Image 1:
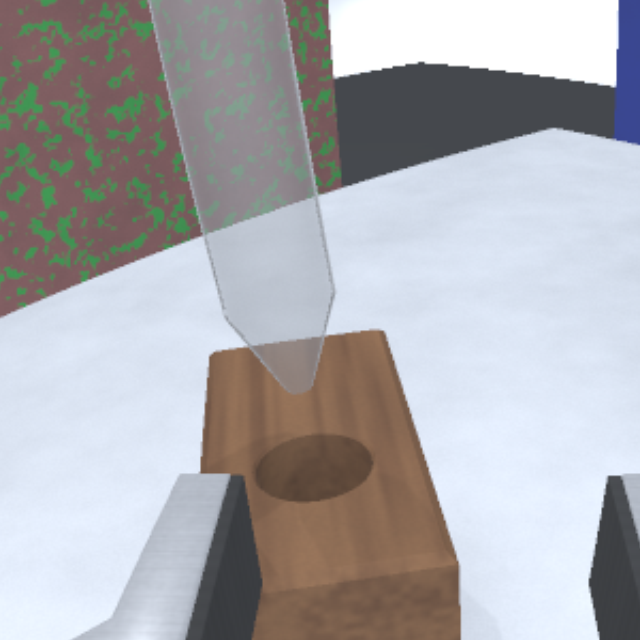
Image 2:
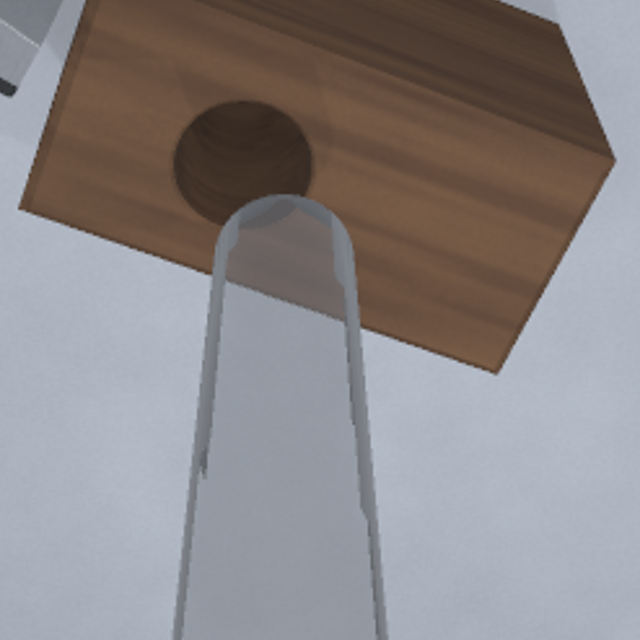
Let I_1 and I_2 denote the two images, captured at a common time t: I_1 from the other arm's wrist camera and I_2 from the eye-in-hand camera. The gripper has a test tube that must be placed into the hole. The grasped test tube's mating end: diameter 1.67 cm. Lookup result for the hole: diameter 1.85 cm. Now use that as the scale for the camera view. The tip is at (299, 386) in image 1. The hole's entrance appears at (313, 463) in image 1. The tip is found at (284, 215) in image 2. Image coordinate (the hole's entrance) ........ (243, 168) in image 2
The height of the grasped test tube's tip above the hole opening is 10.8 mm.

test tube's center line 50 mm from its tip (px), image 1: (229, 66)
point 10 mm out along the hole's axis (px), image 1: (305, 408)
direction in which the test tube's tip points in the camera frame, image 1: [0.10, 0.76, 0.64]
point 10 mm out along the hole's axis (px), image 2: (241, 201)
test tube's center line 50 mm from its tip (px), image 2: (282, 396)
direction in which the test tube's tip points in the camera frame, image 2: [0.02, -0.47, 0.88]
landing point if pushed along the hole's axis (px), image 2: (284, 179)
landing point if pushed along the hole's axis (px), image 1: (307, 444)
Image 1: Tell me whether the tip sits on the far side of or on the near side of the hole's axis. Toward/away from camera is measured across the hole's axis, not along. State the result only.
far side
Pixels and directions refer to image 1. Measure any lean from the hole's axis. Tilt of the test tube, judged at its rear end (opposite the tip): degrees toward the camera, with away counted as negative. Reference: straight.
2°
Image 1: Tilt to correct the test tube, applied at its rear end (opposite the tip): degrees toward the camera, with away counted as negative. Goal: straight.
-2°
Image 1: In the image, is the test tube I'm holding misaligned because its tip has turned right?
Yes
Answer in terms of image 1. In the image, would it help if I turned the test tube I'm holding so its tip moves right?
No
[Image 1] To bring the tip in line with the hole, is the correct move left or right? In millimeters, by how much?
right, 1 mm
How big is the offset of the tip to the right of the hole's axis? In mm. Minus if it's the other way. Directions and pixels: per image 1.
-1
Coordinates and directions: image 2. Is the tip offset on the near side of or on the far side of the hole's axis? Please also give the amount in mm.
far side, 1 mm
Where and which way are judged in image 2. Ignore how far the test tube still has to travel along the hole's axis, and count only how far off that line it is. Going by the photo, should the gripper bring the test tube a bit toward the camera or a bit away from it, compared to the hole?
A bit toward the camera, 1 mm.
